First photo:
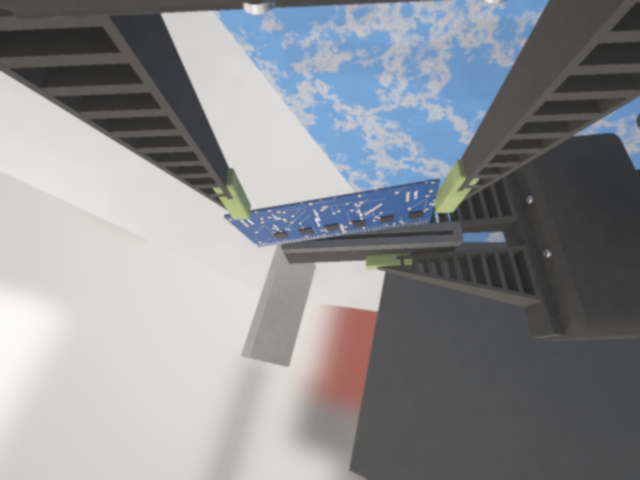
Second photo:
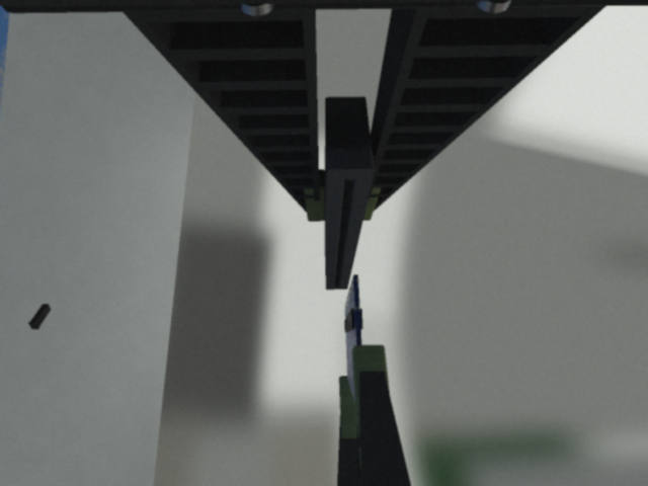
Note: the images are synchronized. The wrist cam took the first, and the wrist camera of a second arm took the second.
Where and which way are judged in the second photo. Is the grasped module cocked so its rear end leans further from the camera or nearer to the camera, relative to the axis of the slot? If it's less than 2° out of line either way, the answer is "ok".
further
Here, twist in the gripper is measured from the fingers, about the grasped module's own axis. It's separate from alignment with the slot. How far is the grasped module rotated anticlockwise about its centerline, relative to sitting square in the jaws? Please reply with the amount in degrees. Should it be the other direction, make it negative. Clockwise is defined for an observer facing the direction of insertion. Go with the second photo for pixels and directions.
2
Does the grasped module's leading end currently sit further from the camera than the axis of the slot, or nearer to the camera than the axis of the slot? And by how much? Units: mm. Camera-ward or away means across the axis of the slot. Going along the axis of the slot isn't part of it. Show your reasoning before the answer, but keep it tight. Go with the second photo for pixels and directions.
The second photo: leading end at (349, 294), slot at (341, 251)
The first photo: leading end at (339, 234), slot at (370, 235)
Let g be the gap along the axis, d the offset away from the second photo's camera, and s the offset to the right in the second photo
s ≈ 2.5 mm
In the second photo it looks 19.8 mm out along the axis: 0.91 g + 0.41 d = 19.8
In the first photo it looks -16.6 mm across the axis (right is positive): -0.93 d + 0.36 s = -16.6
Solving: g = 13.3 mm, d = 18.8 mm
Final answer: 18.8 mm further
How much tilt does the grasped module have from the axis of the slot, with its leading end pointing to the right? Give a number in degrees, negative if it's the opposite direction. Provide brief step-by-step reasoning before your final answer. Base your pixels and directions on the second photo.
Leading end at (349, 294)
30 mm back along its center line: (352, 364)
If it were straight, that would be at (353, 364)
The difference has a component of 1.1 px to the left
At about 2.36 px/mm, that's 1.1 / 2.36 = 0.5 mm
Its rear end leans asin(0.5 / 30) = 1° that way, so its leading end points to the right
Final answer: 1
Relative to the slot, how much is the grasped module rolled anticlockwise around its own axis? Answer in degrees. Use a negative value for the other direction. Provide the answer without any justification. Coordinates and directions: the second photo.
2
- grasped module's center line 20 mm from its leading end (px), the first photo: (333, 219)
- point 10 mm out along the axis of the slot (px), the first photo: (371, 228)
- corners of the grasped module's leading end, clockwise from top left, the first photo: (262, 244), (424, 220), (424, 223), (262, 246)
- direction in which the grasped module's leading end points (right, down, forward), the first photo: [0.22, 0.37, 0.90]
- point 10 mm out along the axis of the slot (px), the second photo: (342, 273)
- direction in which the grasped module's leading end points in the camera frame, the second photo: [-0.02, -0.96, 0.29]
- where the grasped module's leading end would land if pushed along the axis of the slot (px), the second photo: (347, 267)
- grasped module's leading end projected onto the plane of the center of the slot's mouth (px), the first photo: (339, 243)
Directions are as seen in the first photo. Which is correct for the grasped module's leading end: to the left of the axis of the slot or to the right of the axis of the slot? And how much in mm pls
17.6 mm left
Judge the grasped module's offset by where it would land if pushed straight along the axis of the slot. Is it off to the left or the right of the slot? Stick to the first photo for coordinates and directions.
left
